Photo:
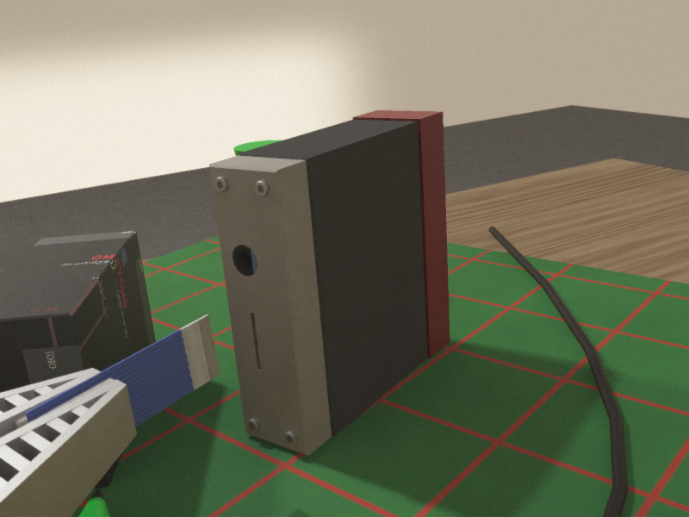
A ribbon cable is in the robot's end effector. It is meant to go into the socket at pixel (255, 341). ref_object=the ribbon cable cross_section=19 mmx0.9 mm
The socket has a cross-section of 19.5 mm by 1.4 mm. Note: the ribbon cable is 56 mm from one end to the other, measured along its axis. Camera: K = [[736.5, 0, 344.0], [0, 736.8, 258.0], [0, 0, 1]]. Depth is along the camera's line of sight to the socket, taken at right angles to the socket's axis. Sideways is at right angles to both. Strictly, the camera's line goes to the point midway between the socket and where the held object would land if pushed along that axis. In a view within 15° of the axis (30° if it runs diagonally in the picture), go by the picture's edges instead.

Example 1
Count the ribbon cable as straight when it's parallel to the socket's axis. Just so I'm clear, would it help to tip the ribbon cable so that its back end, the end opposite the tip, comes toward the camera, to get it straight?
Yes
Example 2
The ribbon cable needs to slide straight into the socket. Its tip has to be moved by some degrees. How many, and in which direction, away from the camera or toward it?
4.5 degrees, away from the camera.
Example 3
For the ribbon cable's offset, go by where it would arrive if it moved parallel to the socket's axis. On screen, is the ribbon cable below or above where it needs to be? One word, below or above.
above
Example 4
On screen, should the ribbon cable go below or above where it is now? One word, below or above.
below
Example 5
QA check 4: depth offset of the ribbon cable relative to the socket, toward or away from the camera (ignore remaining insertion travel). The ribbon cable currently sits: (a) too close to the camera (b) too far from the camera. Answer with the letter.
a
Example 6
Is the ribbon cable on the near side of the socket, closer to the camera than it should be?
Yes
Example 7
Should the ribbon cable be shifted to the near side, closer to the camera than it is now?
No
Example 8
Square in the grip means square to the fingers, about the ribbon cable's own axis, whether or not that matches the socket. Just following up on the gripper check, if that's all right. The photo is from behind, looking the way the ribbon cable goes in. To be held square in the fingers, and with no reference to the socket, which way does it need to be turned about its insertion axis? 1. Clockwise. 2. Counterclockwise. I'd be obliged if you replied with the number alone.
1
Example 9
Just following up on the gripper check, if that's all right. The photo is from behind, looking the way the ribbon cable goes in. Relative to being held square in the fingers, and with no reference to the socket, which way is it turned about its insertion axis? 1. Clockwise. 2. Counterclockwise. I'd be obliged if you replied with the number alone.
2
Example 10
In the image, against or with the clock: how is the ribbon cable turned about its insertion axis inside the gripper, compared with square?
against the clock
